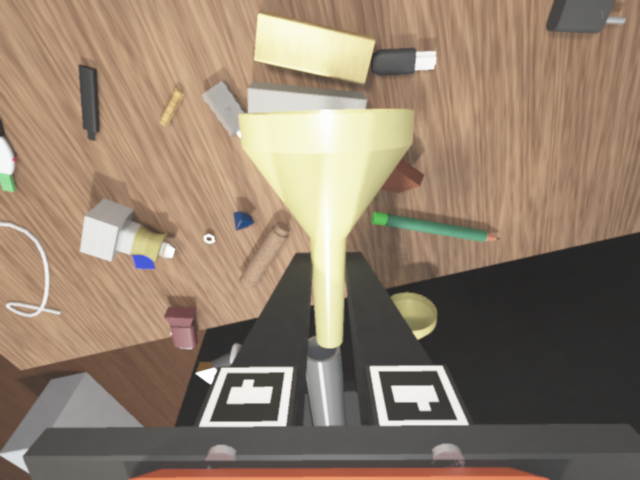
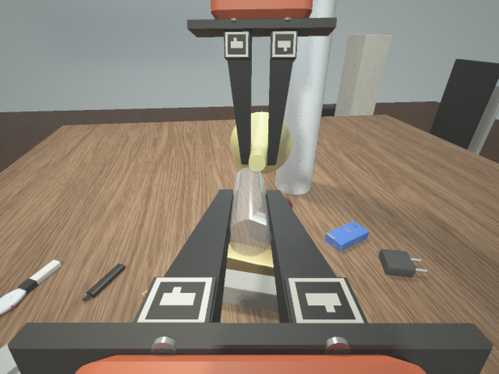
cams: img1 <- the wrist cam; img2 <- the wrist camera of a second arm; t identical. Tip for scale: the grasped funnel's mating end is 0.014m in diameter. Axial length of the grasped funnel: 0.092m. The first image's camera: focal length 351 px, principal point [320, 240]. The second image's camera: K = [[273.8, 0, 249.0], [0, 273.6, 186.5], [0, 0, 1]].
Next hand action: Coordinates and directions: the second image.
Swing the grasped funnel's rear end 3.8° to the left and 5.4° toward the viewer, pivoting on its tip. Shift the grasped funnel 5 mm to the left and 7 mm away from the viewer. Then push it straight in.
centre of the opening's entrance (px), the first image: [321, 347]
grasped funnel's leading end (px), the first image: [329, 339]
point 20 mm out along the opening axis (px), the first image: [316, 313]
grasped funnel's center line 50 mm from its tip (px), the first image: [327, 230]
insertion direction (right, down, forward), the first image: [0.09, 0.89, 0.44]
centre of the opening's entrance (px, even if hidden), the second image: [249, 180]
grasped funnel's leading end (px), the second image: [257, 163]
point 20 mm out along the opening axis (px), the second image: [249, 170]
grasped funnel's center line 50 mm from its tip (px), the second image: [259, 150]
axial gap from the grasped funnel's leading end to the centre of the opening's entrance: 12 mm
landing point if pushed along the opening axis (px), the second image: [257, 169]
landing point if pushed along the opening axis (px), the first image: [331, 359]
